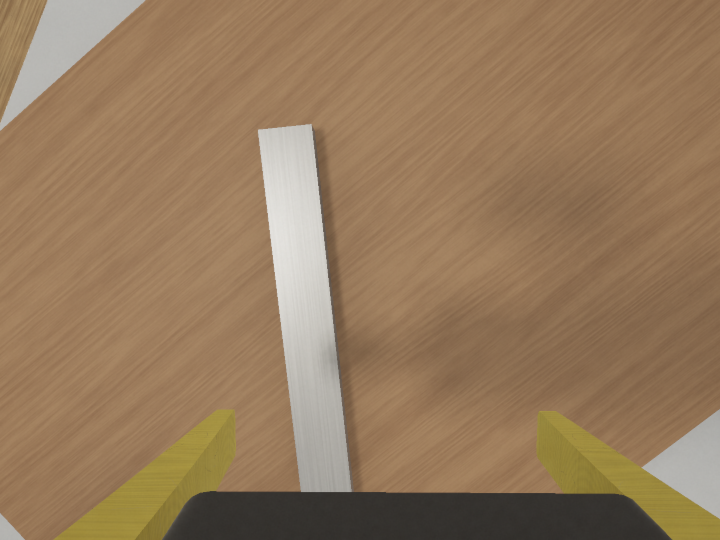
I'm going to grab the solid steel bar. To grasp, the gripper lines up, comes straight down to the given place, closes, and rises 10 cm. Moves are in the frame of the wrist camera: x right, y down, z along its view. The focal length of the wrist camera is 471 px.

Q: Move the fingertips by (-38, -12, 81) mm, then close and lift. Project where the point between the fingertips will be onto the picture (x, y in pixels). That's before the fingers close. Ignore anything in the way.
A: (300, 351)

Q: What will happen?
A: The fingers miss it, and close on air.

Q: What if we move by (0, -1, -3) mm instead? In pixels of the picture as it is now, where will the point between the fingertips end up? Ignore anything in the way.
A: (386, 434)

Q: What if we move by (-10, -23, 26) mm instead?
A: (355, 347)

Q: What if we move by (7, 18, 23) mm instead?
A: (400, 459)

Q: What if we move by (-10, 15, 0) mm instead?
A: (353, 479)
